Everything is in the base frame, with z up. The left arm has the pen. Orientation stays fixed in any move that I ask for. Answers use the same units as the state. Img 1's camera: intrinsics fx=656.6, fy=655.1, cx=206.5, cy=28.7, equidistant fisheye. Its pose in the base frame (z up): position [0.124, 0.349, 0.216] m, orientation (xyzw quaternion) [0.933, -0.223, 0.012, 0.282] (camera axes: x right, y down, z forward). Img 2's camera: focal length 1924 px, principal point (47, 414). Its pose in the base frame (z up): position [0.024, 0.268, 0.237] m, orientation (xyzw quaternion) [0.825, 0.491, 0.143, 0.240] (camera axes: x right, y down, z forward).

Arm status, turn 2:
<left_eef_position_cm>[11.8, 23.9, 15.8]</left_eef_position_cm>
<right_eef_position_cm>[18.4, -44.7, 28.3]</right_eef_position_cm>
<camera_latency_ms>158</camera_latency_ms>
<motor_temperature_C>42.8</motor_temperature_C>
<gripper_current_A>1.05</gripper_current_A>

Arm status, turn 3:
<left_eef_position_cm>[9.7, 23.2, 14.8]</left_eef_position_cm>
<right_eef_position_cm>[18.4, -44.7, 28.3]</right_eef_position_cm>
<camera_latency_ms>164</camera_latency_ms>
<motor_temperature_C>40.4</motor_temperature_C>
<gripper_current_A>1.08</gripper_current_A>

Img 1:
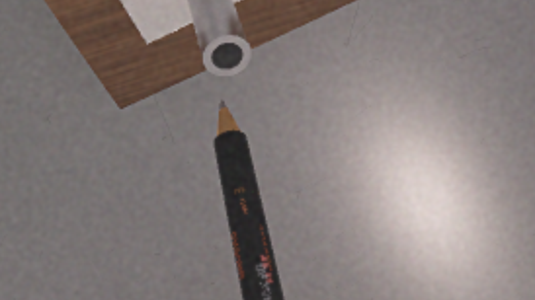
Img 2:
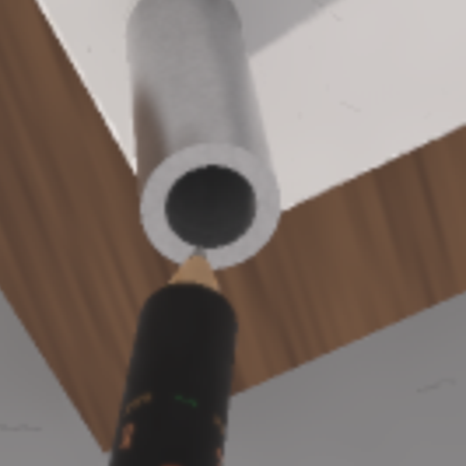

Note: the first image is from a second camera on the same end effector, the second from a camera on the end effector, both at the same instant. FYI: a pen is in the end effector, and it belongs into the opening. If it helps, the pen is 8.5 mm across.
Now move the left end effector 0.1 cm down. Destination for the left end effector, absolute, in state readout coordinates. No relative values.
[9.7, 23.2, 14.7]
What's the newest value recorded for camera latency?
164 ms
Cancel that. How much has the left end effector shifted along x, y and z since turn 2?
[-2.1, -0.7, -1.0]
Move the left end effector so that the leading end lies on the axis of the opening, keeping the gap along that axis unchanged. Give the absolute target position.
[10.2, 23.2, 14.8]
